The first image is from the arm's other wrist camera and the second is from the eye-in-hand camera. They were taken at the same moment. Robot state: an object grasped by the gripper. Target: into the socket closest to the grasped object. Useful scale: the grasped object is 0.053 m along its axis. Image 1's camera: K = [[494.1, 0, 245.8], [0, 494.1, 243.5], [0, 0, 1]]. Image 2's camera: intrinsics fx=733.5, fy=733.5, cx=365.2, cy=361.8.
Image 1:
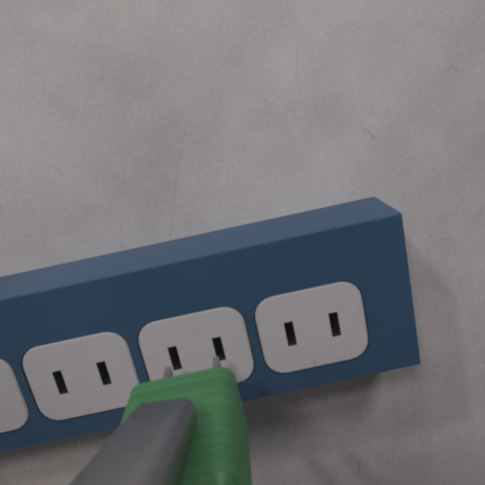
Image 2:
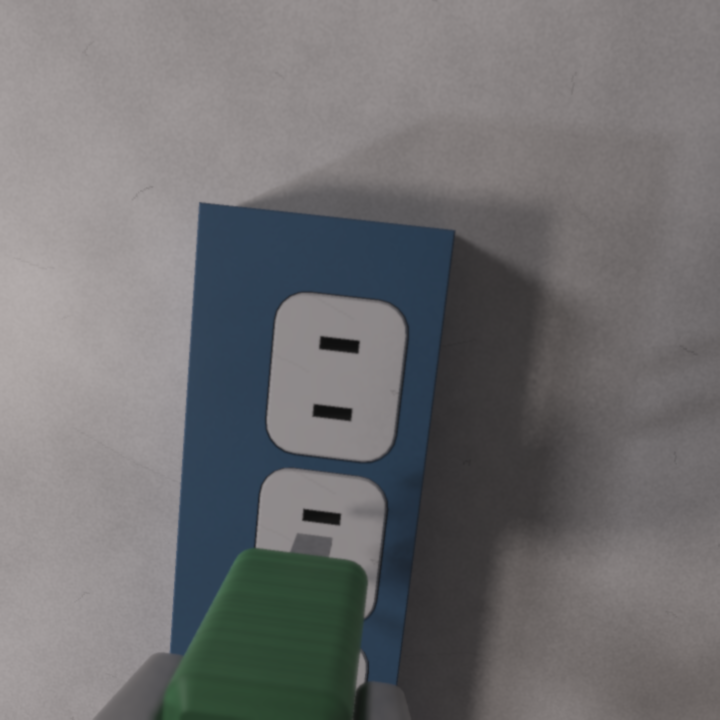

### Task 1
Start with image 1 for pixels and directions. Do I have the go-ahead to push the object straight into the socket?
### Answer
Yes. It's lined up and straight, so slide it straight in.
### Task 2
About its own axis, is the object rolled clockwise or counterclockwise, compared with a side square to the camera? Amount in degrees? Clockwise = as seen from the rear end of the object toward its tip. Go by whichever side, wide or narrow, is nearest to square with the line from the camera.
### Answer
19° counterclockwise
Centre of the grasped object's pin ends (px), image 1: [194, 371]
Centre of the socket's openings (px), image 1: [196, 353]
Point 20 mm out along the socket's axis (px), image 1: [192, 393]
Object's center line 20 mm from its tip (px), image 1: [189, 418]
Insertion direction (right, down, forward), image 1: [-0.04, -0.27, 0.96]
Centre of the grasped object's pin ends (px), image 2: [311, 571]
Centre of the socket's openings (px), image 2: [318, 548]
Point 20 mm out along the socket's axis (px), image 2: [302, 600]
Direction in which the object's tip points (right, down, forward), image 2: [0.06, -0.17, 0.98]
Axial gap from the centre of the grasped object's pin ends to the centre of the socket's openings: 9.8 mm
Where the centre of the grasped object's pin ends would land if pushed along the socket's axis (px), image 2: [318, 548]
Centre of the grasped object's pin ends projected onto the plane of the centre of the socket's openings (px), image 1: [196, 353]
